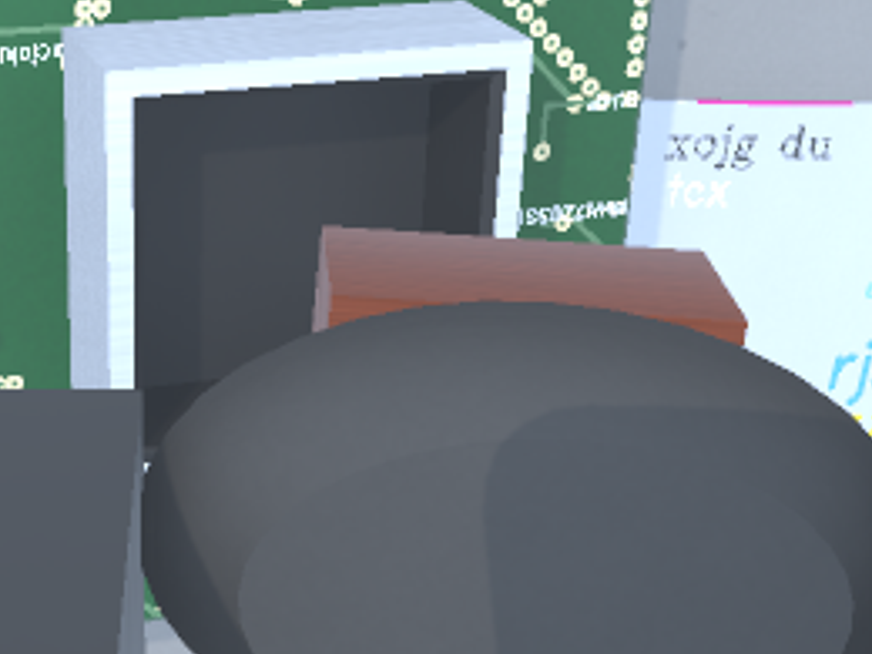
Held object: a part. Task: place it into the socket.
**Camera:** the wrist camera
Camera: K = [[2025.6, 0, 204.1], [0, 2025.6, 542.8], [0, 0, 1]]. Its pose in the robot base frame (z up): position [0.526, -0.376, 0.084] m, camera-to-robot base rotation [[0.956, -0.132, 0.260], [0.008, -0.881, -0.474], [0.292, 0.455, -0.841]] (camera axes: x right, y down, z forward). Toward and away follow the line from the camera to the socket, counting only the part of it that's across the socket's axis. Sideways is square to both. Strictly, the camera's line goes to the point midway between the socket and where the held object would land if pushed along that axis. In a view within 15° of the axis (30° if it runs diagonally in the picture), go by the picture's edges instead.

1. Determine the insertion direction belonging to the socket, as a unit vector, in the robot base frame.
[0.00, 0.00, -1.00]
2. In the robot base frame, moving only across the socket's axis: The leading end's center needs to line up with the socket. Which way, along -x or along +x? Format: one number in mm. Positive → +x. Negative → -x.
-8.2
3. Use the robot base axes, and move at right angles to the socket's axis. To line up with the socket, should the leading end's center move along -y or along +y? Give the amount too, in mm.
+y, 6.0 mm
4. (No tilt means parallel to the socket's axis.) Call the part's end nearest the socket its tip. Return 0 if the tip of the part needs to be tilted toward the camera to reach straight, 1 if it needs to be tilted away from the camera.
0
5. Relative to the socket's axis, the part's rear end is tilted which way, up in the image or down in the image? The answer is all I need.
Down
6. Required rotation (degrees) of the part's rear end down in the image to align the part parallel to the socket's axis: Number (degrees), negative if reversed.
-12
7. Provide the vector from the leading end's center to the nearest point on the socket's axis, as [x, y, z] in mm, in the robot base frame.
[-8.2, 6.0, 0.0]
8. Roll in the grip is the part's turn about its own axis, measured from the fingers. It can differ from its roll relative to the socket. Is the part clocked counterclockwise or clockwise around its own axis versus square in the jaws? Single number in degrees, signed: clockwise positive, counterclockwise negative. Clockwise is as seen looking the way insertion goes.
+3
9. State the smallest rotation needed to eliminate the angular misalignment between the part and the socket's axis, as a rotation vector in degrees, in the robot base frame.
[1, 18, 0]
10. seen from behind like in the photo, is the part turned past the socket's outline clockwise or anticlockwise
clockwise
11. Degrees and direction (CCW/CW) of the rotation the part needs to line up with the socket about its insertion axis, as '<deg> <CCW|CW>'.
3 CCW
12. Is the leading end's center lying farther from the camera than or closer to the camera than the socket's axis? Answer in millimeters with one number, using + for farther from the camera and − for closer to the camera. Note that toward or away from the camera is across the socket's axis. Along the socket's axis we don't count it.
+10.0
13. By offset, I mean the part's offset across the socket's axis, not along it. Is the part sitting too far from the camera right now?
Yes
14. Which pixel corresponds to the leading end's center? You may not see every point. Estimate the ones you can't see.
[486, 406]
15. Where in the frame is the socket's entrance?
[317, 270]
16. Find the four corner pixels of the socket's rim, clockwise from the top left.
[144, 108], [495, 80], [470, 412], [146, 453]
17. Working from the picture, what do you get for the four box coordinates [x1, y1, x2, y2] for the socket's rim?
[144, 80, 495, 453]
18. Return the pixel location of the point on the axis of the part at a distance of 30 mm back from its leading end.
[536, 580]
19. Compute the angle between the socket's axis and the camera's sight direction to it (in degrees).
29°
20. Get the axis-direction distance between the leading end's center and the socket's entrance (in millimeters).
18.4 mm
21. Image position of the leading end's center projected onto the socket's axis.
[396, 349]
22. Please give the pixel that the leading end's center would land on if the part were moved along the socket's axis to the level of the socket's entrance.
[401, 324]
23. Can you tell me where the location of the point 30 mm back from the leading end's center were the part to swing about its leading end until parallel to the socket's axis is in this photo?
[663, 579]
